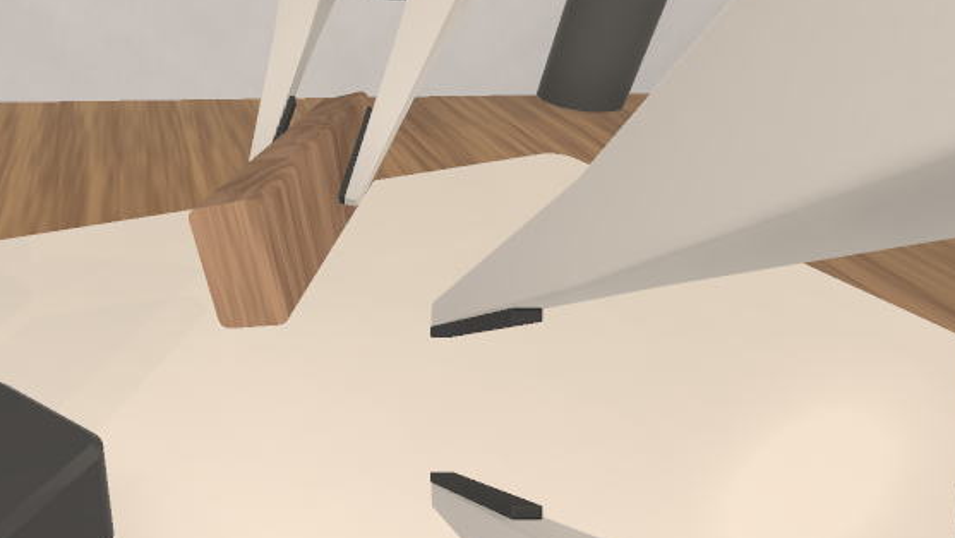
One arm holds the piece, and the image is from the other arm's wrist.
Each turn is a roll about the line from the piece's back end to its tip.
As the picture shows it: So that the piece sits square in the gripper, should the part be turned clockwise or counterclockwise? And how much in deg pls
Clockwise, 19.7°
